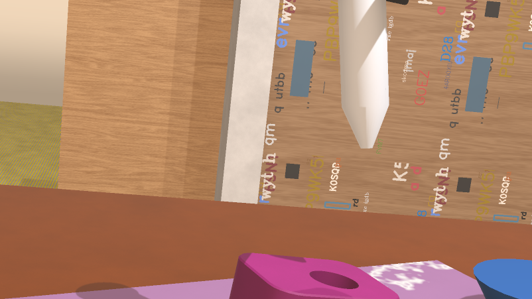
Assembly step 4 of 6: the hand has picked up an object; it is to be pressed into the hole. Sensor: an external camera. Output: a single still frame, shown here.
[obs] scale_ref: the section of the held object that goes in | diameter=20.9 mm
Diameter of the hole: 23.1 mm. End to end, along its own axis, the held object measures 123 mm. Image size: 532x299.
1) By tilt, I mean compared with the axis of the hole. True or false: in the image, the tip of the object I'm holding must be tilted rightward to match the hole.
False

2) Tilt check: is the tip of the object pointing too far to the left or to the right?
right

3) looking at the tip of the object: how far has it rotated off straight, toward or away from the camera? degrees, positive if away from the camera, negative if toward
-3.1°
